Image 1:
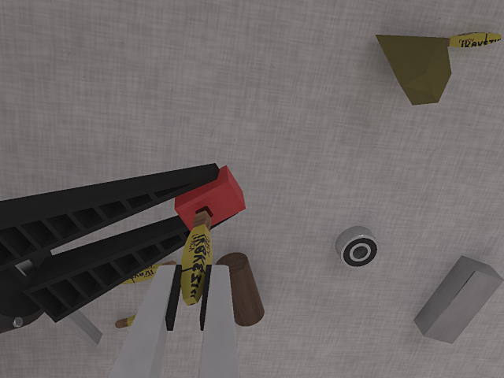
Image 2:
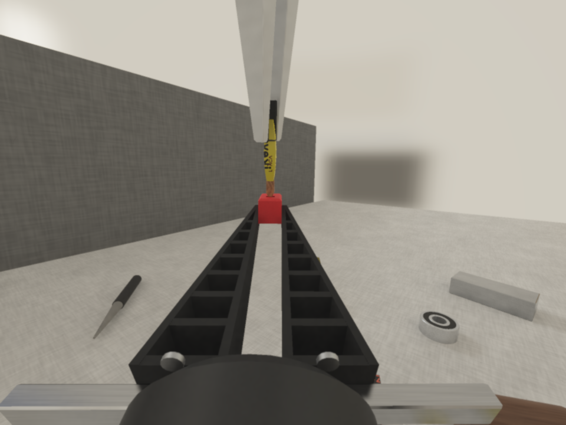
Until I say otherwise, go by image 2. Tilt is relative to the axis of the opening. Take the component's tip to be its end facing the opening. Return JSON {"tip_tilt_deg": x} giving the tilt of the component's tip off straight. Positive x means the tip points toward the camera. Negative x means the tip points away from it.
{"tip_tilt_deg": -7}

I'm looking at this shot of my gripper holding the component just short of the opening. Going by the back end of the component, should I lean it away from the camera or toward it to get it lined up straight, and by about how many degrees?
Away from the camera, 7°
